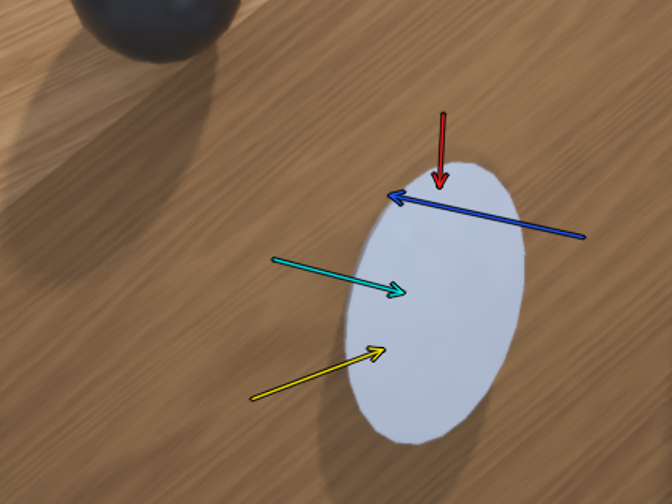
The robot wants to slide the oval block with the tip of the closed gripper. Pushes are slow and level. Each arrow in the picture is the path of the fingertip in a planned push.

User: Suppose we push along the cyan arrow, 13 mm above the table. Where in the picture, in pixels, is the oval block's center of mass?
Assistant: (430, 298)

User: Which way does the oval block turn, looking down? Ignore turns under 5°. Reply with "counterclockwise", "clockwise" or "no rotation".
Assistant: no rotation
